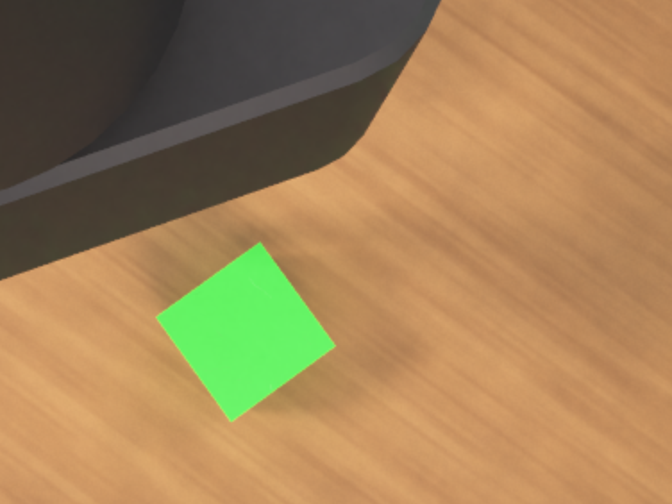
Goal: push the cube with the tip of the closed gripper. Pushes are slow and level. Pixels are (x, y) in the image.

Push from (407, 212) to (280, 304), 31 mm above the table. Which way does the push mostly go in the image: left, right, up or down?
left

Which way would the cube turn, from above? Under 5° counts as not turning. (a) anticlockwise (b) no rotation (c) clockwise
b
